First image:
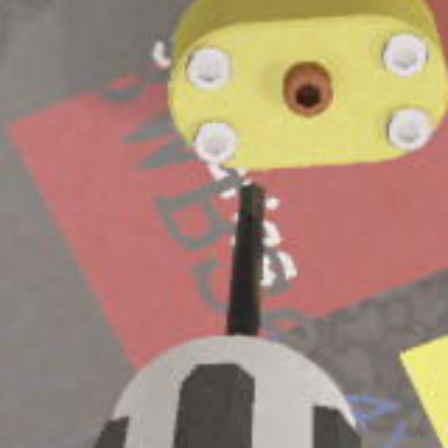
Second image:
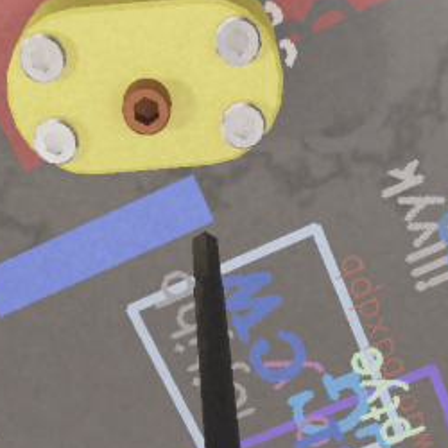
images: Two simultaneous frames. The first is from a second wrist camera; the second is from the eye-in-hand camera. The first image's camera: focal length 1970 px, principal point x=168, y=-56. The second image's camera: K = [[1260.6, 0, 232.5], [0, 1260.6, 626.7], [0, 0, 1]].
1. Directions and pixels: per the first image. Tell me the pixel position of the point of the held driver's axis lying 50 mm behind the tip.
x=236, y=414

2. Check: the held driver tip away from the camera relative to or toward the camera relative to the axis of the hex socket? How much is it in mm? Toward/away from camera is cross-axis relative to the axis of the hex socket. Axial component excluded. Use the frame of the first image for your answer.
toward, 4.7 mm

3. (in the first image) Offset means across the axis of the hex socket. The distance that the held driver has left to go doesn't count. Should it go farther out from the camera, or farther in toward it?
Farther out from the camera, 4.7 mm.

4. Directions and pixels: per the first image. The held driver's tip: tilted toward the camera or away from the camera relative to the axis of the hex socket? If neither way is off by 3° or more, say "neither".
away

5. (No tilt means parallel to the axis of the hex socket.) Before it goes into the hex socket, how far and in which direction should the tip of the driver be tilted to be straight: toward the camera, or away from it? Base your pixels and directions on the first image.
6° toward the camera

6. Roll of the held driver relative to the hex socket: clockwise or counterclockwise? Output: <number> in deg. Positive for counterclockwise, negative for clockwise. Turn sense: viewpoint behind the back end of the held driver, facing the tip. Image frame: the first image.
-7

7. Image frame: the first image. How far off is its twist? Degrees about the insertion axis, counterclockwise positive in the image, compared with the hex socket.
-7

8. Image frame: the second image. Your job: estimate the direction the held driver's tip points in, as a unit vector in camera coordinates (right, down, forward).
[-0.06, -0.68, 0.73]

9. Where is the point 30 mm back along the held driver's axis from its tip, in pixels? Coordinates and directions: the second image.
x=218, y=399

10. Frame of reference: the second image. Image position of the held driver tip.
x=204, y=244

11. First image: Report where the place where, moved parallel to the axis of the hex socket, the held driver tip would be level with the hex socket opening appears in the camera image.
x=250, y=63

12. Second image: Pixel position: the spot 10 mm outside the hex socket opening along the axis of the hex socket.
x=143, y=134

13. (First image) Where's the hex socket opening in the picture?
x=308, y=95

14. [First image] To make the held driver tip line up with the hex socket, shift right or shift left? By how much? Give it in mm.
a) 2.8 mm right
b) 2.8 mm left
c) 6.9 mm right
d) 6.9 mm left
c

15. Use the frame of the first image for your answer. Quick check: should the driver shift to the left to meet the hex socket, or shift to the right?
It should shift to the right.

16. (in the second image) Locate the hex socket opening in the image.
x=146, y=111

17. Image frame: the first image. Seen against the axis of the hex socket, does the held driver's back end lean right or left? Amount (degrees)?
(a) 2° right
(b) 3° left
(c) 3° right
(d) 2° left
d

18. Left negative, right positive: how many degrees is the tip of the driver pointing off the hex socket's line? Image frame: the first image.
2°

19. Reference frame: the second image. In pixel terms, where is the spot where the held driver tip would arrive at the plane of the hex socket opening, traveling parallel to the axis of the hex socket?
x=203, y=146

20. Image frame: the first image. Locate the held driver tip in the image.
x=252, y=194
